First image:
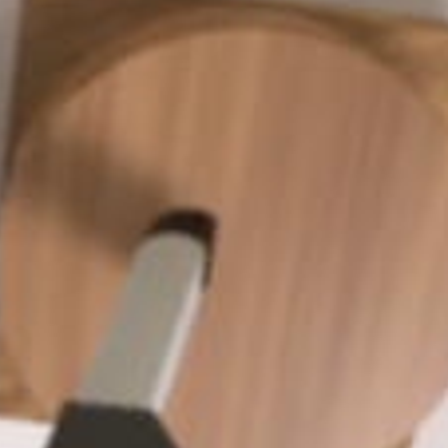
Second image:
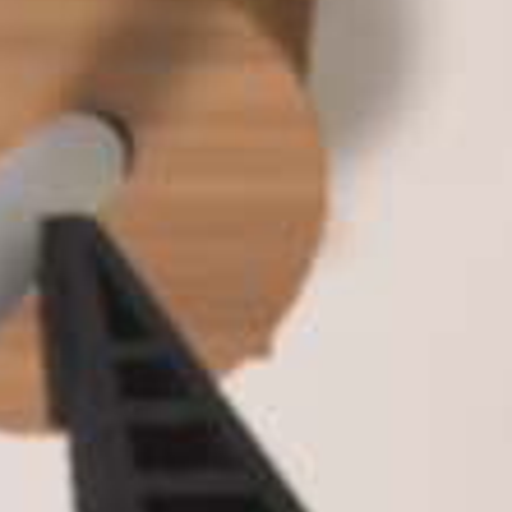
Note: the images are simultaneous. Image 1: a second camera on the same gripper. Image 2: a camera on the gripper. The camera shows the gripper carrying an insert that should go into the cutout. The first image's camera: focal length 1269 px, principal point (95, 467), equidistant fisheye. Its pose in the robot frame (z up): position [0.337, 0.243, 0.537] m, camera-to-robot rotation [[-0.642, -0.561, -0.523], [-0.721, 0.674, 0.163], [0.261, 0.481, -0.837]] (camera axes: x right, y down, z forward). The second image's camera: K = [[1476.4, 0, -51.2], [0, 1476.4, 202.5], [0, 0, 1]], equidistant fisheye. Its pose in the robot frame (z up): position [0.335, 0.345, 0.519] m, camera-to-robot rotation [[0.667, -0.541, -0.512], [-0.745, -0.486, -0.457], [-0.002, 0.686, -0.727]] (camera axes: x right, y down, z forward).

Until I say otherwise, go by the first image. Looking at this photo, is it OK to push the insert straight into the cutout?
No. Tilt the insert's rear end 17 degrees to the right and 14 degrees nearer to the camera, pivoting on its tip. Shift the insert 2.0 mm to the right and 1.2 mm nearer to the camera. Then slide it straight in.
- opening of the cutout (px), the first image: (187, 250)
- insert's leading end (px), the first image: (176, 270)
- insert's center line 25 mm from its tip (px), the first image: (137, 376)
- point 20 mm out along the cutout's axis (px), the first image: (195, 296)
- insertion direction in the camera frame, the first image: [0.01, -0.47, 0.88]
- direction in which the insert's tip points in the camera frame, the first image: [0.26, -0.68, 0.69]
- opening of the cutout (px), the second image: (87, 154)
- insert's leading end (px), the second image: (77, 159)
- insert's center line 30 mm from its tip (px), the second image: (20, 214)
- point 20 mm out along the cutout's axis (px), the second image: (100, 222)
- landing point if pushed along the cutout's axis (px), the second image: (75, 143)
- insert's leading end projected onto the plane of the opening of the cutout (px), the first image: (175, 259)

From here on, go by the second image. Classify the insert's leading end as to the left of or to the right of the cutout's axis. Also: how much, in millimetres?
left, 1.4 mm

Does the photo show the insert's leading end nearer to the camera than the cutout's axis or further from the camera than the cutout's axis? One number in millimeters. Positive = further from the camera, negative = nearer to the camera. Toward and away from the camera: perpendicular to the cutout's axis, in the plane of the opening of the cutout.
-1.9

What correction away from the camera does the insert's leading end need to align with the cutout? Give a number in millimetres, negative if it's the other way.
1.9
